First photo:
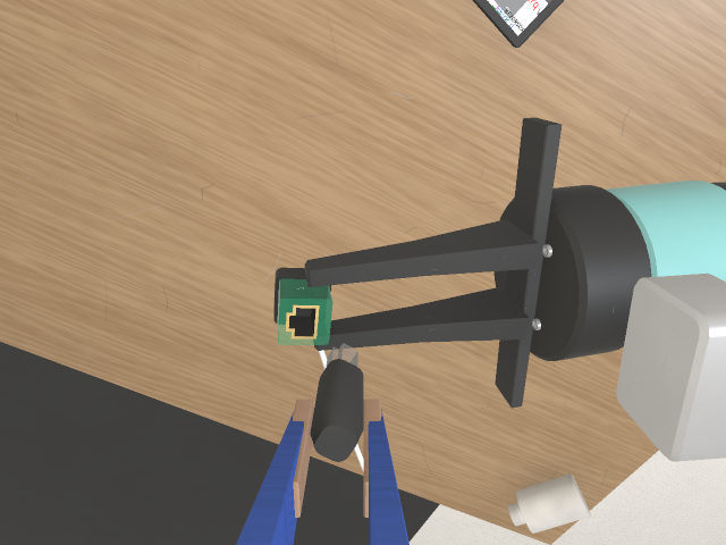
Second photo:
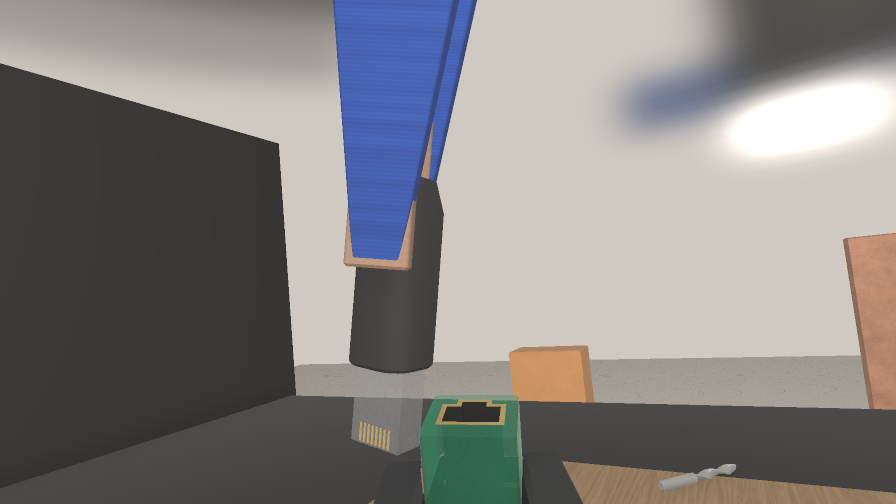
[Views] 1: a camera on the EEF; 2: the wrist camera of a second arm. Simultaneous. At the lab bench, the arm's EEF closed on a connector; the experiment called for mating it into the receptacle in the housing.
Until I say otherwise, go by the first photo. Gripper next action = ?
Swing the connector's rear end 8.8° to the right and 9.0° away from the viewer, pivoting on its tip. Roll it 24.5° anticlockwise, as seen from its rear end. Shift the connector 11.8 mm to the left and 17.9 mm toward the viewer. Then slide it straight in.
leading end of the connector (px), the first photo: [343, 357]
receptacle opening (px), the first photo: [305, 322]
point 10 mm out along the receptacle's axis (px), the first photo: [306, 337]
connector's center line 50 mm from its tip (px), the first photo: [335, 442]
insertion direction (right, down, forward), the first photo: [-0.17, -0.43, 0.89]
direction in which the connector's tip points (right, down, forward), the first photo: [0.00, -0.31, 0.95]
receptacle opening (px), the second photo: [471, 413]
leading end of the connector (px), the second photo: [385, 443]
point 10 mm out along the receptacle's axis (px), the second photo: [468, 370]
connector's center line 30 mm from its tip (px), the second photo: [396, 286]
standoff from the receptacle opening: 1.7 mm
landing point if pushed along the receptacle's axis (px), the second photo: [385, 451]
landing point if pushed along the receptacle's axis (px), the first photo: [342, 355]

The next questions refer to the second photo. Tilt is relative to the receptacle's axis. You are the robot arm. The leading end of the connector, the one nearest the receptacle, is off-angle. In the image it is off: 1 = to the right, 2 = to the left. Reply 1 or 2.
2

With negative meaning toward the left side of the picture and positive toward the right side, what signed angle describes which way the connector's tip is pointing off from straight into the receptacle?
-9.1°
